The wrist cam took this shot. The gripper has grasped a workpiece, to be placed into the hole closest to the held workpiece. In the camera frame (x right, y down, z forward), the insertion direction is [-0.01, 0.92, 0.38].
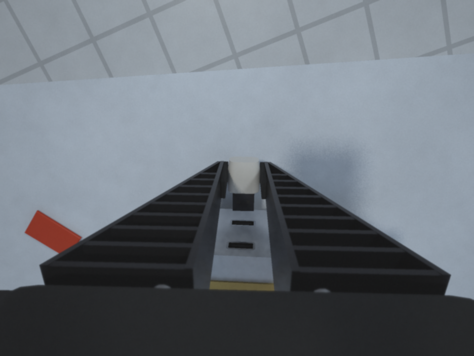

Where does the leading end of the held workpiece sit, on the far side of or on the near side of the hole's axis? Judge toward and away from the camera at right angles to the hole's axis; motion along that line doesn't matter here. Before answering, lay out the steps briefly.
Tip at x=243, y=209, hole at x=242, y=222
Gap along the axis ≈ 6.8 mm
Pushed straight in, it lands at x=243, y=220
Its miss has a component of 2.9 px to the far side
Scale that way ≈ 0.88 px/mm
Offset = 2.9 / 0.88 = 3.3 mm
So: far side
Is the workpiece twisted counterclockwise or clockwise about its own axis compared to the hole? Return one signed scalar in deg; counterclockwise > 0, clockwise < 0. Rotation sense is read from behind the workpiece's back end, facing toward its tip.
2
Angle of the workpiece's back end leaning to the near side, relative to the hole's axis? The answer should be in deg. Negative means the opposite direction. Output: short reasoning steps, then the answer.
If it were straight, the workpiece would be seen about 63° from end-on
It's seen about 63° from end-on
Its back end leans 63 - 63 = 0°
So: 0
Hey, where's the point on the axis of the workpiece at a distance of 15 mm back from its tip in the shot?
x=243, y=184
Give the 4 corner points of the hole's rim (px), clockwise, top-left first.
x=232, y=220, x=253, y=221, x=253, y=225, x=231, y=224
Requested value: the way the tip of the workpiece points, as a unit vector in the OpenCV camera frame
[-0.01, 0.92, 0.38]
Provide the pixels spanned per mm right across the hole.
1.8
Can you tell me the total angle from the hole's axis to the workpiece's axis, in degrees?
0
